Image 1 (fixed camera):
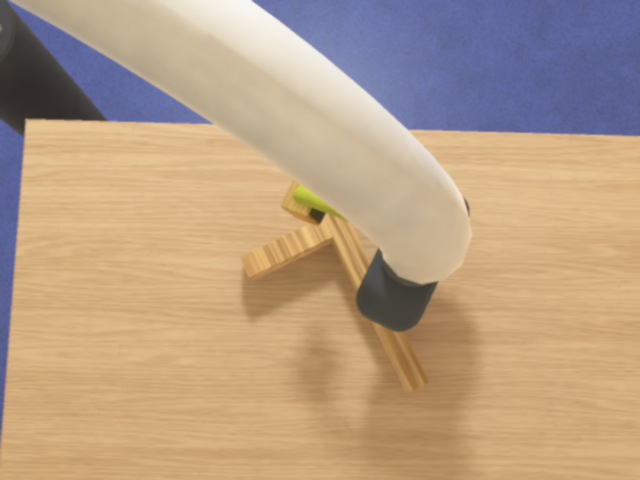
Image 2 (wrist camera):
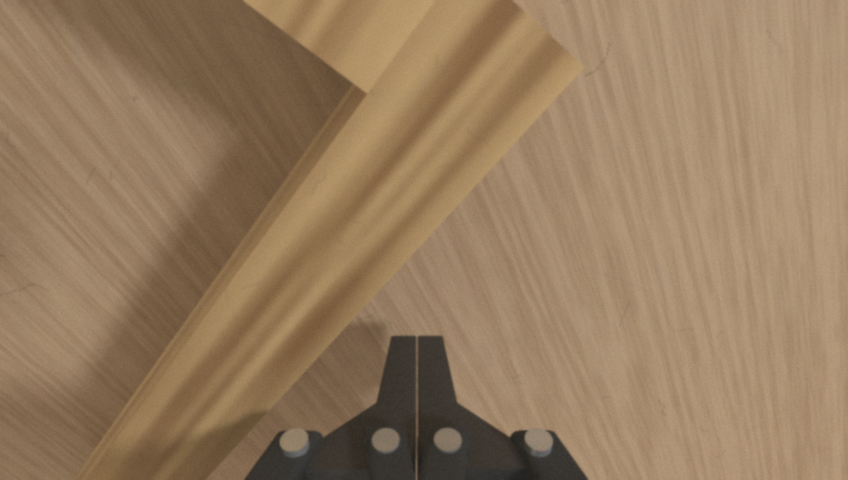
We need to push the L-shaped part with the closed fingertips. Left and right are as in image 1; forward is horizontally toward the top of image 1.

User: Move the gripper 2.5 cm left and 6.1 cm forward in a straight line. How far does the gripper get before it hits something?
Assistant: All the way
